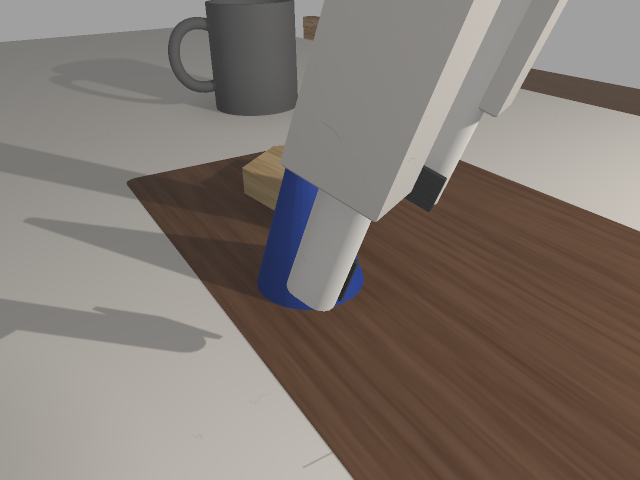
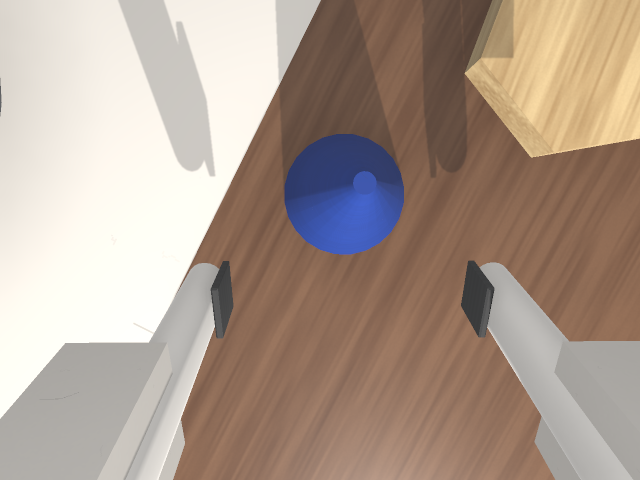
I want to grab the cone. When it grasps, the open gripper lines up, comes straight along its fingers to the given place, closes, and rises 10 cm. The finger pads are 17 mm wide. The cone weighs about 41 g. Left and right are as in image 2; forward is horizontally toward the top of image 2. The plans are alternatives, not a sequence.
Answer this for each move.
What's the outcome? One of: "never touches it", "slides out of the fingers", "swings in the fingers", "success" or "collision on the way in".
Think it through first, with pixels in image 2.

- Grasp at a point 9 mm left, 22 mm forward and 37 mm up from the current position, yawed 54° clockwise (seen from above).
Open fingertips: [224, 85] and [411, 345]
Their height above the table: 65 mm
Way in: clear.
Between the pads: nothing. They close 1 mm short of it.
Answer: never touches it

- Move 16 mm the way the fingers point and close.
Open fingertips: [239, 261] and [449, 261]
Their height above the table: 13 mm
Way in: clear.
The fingers overlap it by 4 mm from their tips.
They meet a corner or a slope.
That's too steep for friction to hold.
Answer: slides out of the fingers

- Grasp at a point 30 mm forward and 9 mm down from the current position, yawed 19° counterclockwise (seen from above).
Open fingertips: [242, 228] and [452, 157]
Their height above the table: 19 mm
Way in: clear.
The fingers overlap it by 40 mm from their tips.
Width at the pads: 34 mm
Once gripped, the pads press on it about 15° from head-on.
Weight: about 41 g
Center of mass: [347, 192]
The pads can hold that.
Answer: success

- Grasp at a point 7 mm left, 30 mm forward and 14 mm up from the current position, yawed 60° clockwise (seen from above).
Open fingertips: [260, 73] and [390, 301]
Their height above the table: 42 mm
Way in: clear.
The fingers overlap it by 19 mm from their tips.
Width at the pads: 20 mm
Once gripped, the pads press on it about 15° from head-on.
Weight: about 41 g
Center of mass: [347, 192]
The pads can hold that.
Answer: success

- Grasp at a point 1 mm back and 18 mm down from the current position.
Open fingertips: [240, 276] and [445, 276]
Their height above the table: 10 mm
Way in: clear.
Between the pads: nothing. They close 4 mm to the side of it.
Answer: never touches it
